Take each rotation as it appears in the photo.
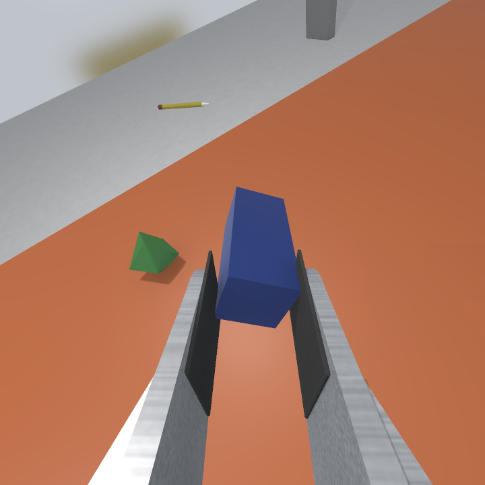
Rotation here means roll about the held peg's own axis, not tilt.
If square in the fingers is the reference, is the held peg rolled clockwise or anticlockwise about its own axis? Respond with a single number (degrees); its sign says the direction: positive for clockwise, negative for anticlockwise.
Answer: 18
